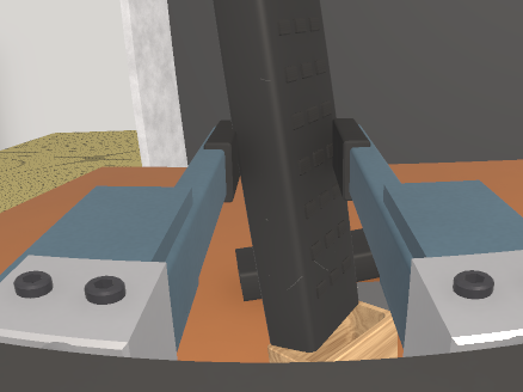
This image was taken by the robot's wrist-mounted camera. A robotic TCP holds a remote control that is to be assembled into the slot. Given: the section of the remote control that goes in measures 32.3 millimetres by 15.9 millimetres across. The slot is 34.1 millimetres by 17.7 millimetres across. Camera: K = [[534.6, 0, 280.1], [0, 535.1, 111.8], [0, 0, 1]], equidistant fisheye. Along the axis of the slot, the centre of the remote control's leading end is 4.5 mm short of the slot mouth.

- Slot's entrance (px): [334, 330]
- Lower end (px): [316, 322]
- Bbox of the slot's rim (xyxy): [275, 300, 389, 365]
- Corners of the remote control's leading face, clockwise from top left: [267, 344], [318, 295], [361, 300], [314, 354]
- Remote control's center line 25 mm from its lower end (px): [306, 249]
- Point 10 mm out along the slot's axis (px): [332, 303]
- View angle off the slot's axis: 57.1°
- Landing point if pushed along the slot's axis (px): [317, 333]
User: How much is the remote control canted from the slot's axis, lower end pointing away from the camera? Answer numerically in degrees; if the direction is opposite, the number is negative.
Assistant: -1.5
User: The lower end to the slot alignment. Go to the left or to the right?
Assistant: Right
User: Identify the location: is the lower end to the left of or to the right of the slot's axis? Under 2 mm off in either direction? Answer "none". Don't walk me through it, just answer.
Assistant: Left
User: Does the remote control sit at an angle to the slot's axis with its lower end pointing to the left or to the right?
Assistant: Right
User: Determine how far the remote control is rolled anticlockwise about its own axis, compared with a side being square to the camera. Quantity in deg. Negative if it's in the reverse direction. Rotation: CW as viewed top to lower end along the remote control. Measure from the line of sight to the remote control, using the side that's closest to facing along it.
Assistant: -32.5
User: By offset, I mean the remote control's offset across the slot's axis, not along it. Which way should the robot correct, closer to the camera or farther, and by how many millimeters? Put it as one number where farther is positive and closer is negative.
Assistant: +1 mm
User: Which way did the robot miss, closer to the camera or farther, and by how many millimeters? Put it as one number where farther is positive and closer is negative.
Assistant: -1 mm
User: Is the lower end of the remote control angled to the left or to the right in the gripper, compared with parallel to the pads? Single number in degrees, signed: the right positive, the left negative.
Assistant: 7.4
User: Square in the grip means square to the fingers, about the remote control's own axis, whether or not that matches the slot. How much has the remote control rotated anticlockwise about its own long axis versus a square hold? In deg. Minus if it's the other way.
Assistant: -31.4
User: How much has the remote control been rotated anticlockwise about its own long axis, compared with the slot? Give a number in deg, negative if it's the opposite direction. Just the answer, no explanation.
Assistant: 14.8
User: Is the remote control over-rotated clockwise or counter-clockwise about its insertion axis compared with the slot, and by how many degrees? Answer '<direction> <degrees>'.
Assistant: counter-clockwise 14.8
